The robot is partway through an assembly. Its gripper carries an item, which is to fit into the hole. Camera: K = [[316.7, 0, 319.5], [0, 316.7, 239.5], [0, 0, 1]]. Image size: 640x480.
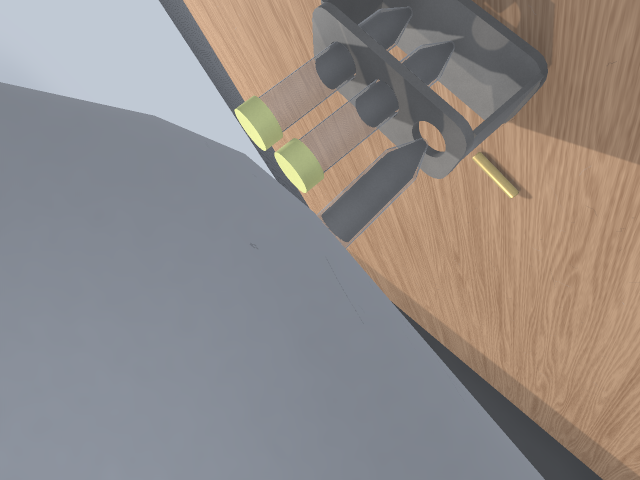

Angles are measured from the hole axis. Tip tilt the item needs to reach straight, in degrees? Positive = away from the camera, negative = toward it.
-3°
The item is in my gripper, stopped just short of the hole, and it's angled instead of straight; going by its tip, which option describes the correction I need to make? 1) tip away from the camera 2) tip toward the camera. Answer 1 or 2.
2
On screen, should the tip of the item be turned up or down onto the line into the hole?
down
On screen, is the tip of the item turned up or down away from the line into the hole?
up
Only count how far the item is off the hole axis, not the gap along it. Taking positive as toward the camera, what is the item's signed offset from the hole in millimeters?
+1.6 mm
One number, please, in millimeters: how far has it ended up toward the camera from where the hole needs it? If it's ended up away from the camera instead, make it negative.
+1.6 mm
